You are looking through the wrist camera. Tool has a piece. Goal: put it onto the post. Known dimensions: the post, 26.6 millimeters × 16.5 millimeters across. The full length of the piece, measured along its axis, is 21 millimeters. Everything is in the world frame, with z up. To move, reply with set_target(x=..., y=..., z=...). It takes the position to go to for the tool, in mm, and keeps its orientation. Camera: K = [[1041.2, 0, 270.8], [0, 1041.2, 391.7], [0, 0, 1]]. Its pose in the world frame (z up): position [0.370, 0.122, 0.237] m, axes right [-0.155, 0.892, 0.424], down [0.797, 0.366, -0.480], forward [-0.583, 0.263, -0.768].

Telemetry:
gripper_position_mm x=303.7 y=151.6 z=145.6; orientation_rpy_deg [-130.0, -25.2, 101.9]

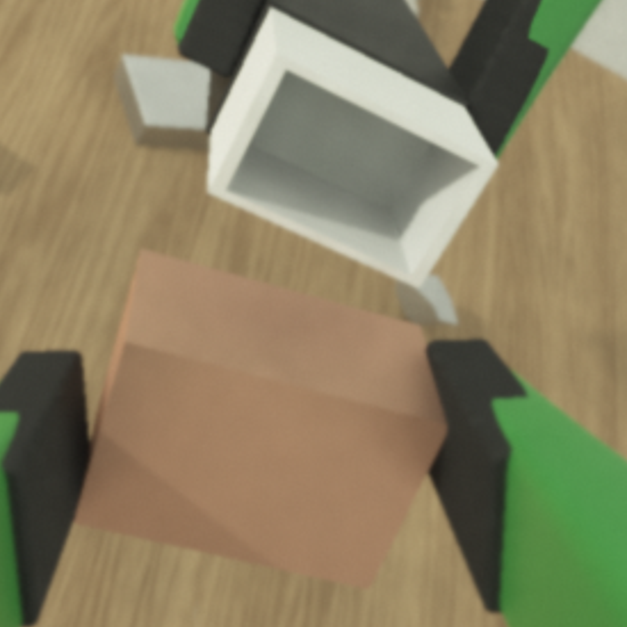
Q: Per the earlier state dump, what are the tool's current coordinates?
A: x=303.7 y=151.6 z=145.6
